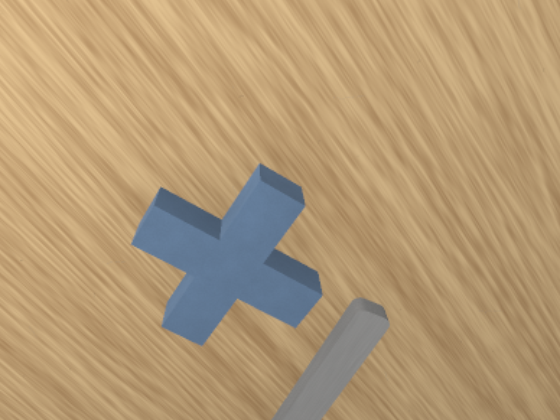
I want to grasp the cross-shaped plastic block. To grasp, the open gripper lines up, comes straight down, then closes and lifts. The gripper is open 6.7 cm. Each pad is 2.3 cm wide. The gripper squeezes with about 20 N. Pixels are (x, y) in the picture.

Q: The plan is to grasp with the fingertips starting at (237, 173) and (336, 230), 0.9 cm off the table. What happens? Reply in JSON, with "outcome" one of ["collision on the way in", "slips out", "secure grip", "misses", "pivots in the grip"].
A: {"outcome": "secure grip"}
